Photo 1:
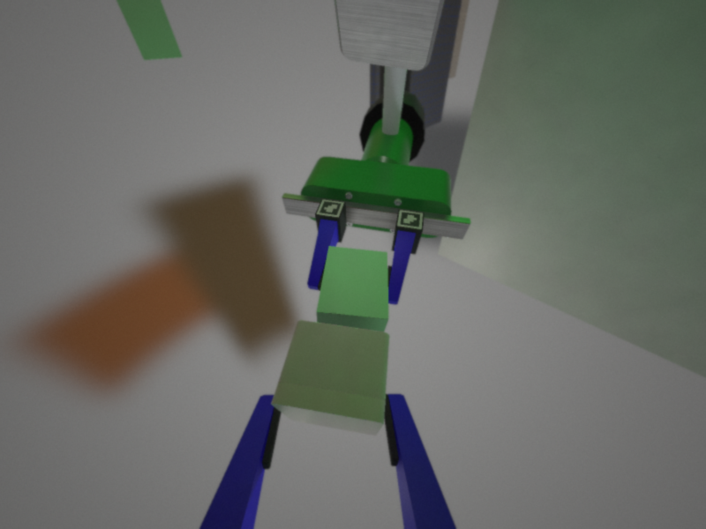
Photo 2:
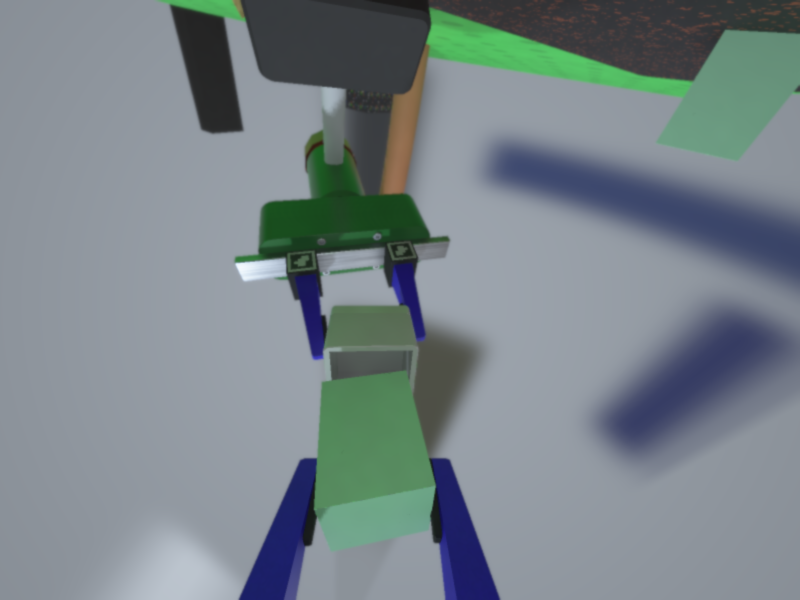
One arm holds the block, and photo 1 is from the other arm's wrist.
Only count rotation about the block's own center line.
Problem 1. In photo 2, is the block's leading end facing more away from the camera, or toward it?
Away
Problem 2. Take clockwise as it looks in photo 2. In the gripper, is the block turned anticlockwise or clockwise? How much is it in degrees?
Anticlockwise, 4 degrees
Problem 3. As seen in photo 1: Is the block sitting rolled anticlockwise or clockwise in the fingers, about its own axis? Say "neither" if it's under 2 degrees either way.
Clockwise
